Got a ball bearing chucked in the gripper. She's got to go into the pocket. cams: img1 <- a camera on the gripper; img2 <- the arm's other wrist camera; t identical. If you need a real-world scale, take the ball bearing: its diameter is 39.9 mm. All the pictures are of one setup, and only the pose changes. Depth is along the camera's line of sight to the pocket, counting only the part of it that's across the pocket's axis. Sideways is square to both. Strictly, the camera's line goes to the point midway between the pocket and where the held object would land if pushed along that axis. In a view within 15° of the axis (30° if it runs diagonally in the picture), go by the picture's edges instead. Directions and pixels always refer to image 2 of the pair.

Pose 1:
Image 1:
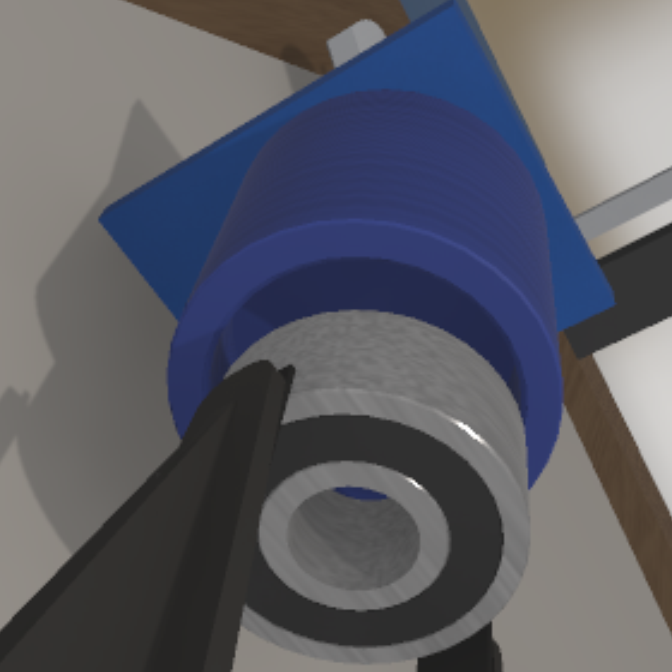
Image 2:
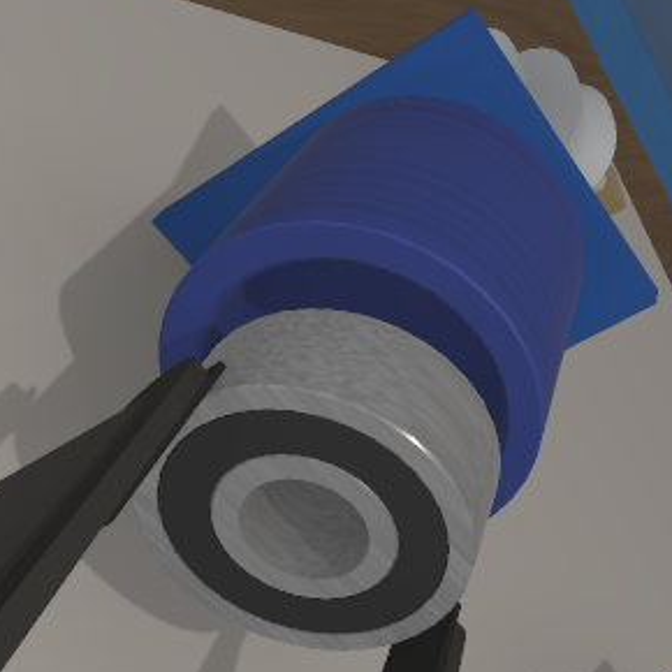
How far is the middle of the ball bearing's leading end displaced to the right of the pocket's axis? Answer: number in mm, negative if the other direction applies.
2.0

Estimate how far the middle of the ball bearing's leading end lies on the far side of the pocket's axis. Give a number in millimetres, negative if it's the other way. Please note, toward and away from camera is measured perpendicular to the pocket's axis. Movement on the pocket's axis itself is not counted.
1.6

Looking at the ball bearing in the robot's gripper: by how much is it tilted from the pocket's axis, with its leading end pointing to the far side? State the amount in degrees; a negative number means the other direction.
0

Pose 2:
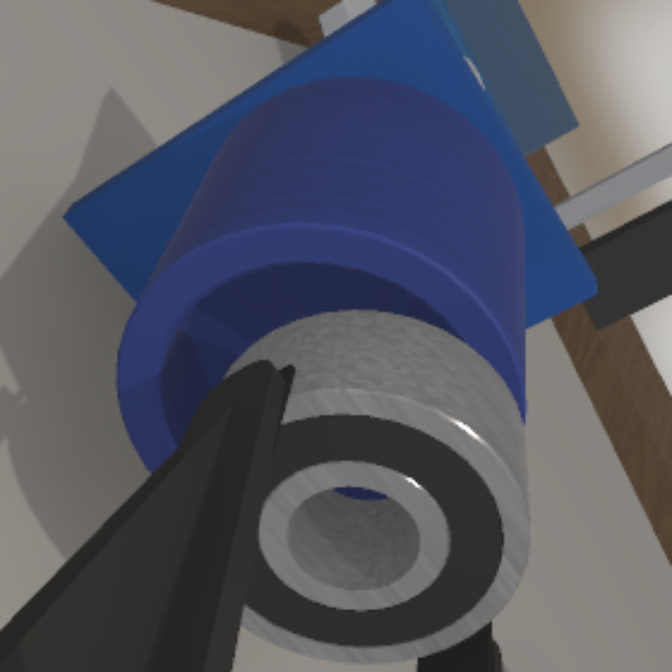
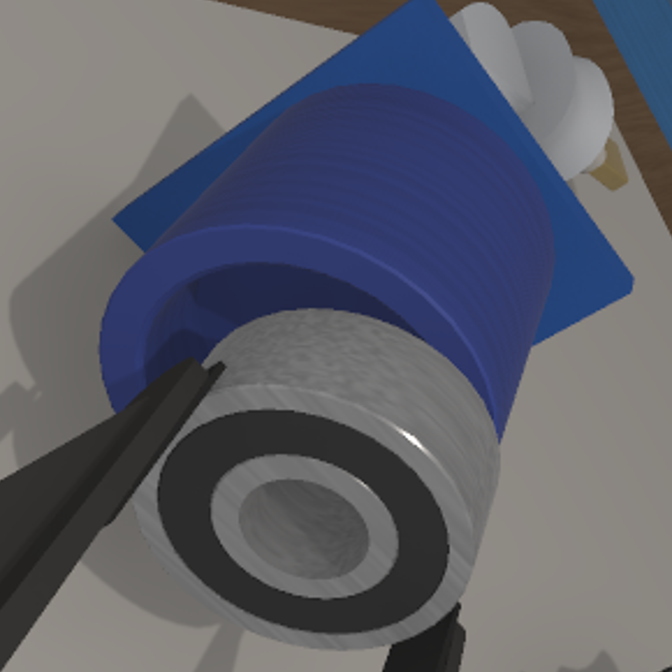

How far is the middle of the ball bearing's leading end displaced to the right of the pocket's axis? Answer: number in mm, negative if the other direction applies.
7.3

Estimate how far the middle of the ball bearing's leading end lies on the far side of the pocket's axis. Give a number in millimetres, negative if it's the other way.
0.5

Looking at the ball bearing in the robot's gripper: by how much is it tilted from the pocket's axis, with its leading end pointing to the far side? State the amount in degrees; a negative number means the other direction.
2

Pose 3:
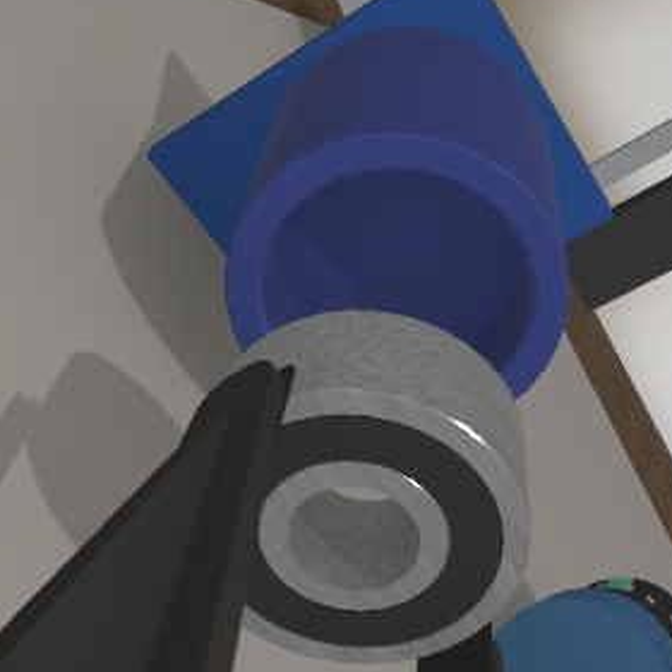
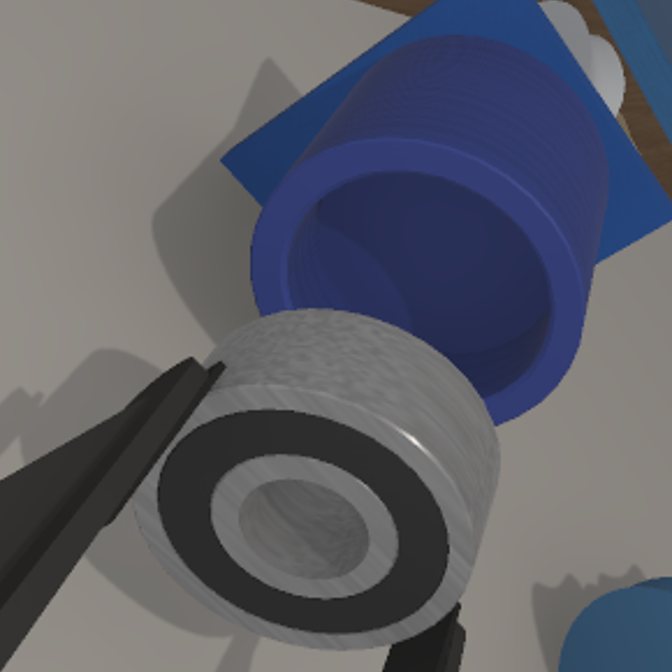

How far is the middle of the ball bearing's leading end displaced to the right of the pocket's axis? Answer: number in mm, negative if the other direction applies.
-0.8

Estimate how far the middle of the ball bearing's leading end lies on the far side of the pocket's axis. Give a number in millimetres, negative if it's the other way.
2.9

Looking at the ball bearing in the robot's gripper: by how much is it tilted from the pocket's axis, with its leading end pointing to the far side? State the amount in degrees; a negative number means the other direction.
1

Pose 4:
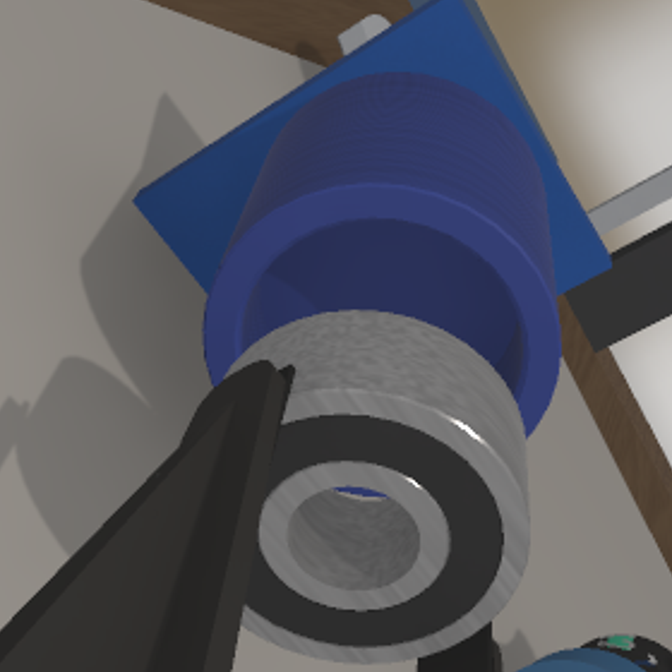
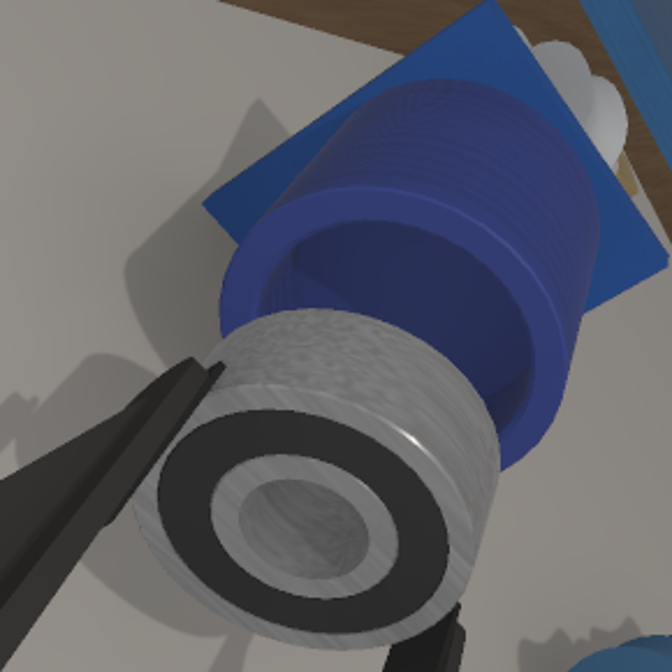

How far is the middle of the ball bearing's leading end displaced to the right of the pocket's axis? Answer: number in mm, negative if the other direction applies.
0.0

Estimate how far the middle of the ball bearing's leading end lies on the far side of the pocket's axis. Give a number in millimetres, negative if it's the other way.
0.0

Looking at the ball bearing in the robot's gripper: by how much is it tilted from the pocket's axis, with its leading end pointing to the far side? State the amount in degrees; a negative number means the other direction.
0

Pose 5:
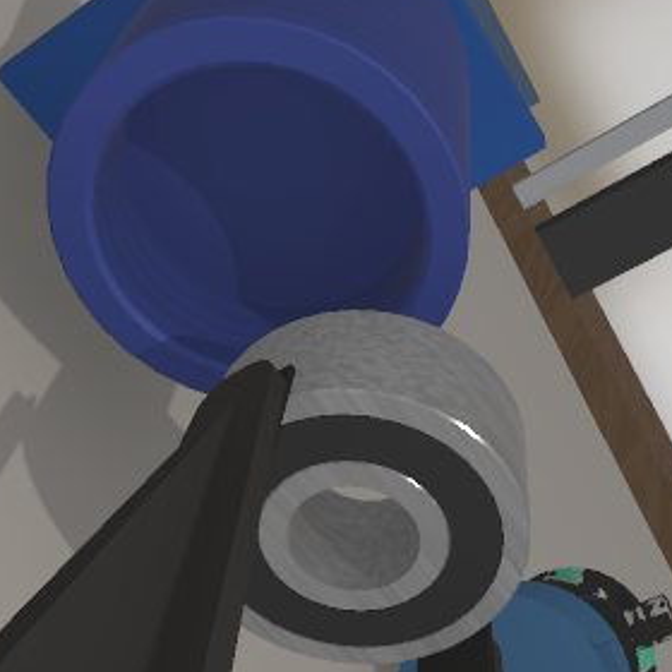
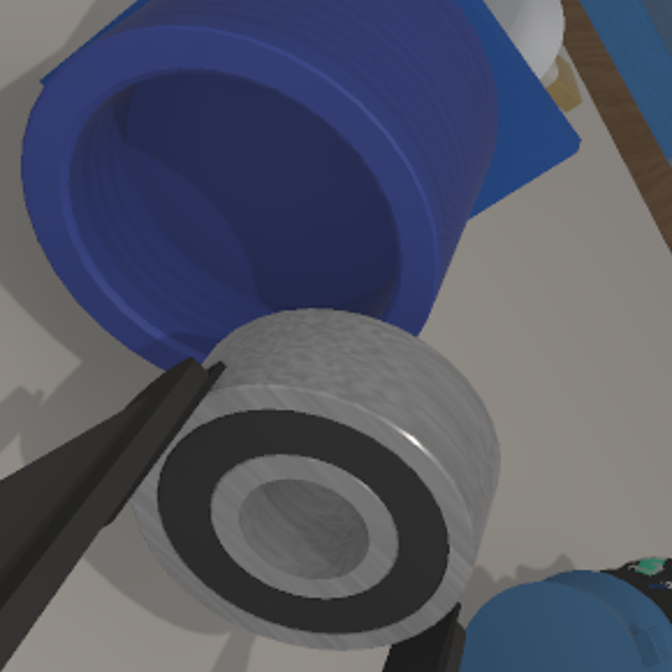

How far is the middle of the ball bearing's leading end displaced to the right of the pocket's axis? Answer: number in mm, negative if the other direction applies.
24.3

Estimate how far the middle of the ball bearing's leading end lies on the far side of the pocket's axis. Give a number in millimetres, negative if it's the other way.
11.5

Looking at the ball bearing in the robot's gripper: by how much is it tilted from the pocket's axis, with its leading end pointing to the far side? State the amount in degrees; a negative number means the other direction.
2

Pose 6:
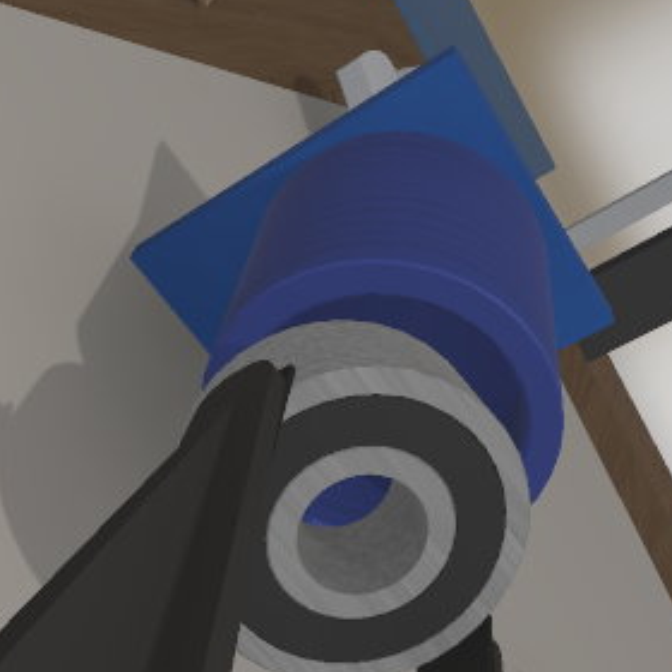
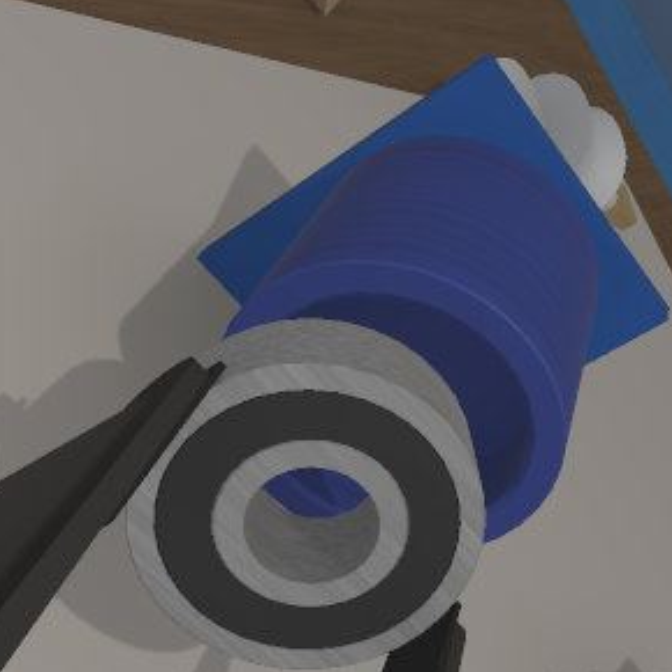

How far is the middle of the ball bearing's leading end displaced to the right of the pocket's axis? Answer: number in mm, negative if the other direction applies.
-6.2

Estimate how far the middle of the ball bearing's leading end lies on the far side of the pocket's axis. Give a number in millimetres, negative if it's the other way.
-1.8

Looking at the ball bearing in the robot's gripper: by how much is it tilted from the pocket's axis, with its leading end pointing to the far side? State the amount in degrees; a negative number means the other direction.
18
